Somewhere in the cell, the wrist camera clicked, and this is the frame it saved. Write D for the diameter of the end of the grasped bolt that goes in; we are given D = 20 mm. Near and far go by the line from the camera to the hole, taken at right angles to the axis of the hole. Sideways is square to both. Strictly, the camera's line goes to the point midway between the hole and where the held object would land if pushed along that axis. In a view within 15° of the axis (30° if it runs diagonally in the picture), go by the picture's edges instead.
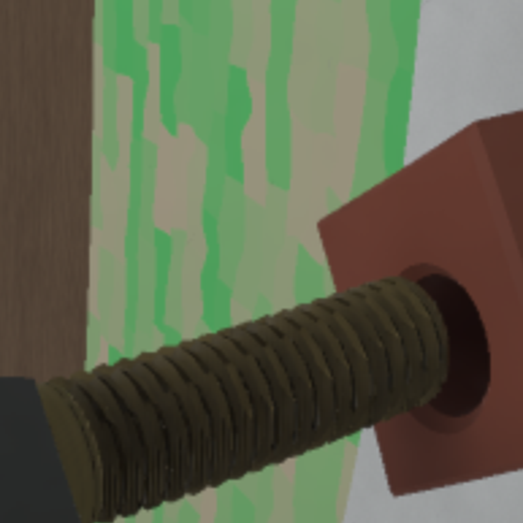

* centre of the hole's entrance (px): [433, 349]
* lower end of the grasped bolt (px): [406, 339]
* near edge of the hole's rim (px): [477, 335]
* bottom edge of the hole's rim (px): [451, 420]
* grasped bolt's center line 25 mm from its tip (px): [268, 390]
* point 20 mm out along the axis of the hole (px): [318, 384]
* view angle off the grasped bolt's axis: 51°
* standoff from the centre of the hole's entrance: 2.4 mm
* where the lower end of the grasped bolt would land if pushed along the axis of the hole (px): [419, 335]
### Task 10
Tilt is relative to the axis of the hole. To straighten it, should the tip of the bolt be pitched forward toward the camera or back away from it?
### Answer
The tip should be pitched forward toward the camera.
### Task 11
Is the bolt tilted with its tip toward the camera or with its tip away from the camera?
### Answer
It's tilted 4° with its tip away from the camera.
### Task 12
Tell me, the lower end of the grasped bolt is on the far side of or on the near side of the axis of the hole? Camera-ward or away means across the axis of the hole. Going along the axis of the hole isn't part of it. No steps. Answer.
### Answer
far side
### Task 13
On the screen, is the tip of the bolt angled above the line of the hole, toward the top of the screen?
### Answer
Yes
